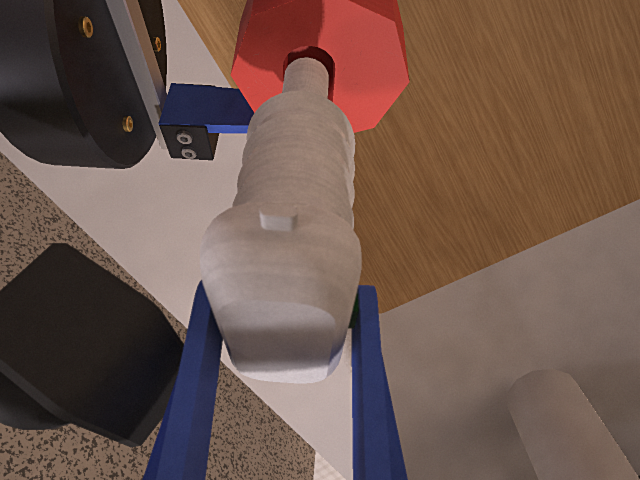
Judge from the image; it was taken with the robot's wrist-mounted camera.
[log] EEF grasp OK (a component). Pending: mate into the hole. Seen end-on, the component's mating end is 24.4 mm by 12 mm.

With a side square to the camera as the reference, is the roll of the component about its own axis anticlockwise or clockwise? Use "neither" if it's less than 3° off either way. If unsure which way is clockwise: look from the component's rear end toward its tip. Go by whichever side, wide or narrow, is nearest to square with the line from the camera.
Anticlockwise
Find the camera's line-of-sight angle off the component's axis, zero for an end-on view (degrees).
38.4°
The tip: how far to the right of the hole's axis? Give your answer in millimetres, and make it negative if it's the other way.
-0.5
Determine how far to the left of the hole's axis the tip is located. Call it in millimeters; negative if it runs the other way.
+0.5
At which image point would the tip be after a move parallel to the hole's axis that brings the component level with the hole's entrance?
(307, 70)
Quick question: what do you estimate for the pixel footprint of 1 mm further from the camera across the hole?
2.7
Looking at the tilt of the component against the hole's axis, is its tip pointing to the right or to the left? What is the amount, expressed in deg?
Right, 2.0°
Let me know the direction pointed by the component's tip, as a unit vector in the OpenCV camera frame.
[0.07, -0.84, 0.54]
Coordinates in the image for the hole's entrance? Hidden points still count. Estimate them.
(308, 86)
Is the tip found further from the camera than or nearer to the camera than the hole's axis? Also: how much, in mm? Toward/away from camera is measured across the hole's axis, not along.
Nearer, 5.9 mm
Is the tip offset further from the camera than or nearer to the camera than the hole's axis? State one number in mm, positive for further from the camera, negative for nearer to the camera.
-5.9
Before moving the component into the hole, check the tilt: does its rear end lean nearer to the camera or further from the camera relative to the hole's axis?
Nearer
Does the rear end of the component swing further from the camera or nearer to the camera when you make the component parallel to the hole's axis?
Further
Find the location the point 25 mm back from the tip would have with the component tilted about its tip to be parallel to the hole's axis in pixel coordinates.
(302, 162)
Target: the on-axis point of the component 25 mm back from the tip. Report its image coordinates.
(299, 159)
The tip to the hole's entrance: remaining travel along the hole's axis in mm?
10.4 mm
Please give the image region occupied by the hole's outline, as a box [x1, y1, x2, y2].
[283, 46, 335, 120]
